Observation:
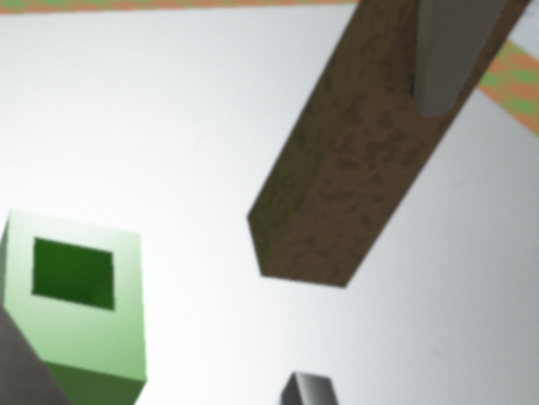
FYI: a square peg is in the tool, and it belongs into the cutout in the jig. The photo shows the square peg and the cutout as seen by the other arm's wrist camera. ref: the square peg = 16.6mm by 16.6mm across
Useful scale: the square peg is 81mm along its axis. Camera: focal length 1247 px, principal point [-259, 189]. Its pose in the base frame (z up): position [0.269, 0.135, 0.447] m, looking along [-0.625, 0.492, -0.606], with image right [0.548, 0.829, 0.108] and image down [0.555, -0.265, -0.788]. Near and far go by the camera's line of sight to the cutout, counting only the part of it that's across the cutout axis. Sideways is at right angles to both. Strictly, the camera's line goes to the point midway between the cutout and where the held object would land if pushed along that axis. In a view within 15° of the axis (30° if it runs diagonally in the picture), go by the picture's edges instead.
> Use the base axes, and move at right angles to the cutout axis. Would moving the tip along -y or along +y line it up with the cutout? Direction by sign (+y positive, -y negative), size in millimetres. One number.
-30
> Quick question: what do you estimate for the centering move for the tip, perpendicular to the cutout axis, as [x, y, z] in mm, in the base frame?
[-26.1, -29.7, -0.2]
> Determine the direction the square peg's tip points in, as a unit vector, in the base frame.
[-0.09, 0.09, -0.99]
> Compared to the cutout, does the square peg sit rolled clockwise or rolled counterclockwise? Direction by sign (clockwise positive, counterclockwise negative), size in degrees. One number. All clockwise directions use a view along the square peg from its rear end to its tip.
-4
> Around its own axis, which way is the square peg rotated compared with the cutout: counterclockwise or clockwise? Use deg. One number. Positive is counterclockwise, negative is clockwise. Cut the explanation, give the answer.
4
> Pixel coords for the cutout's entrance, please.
[73, 272]
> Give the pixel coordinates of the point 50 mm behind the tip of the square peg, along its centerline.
[407, 58]
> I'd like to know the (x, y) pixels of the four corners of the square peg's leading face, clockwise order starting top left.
[247, 221], [323, 232], [339, 288], [261, 277]
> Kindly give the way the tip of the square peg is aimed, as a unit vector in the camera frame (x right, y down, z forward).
[-0.08, 0.71, 0.70]
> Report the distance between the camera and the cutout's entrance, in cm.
27.0 cm
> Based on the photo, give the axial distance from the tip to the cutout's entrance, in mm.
16 mm
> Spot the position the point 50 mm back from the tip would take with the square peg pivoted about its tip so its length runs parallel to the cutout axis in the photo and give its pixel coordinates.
[408, 58]
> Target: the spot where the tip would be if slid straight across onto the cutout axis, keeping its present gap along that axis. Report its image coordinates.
[94, 221]
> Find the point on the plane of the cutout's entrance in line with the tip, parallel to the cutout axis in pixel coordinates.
[263, 304]
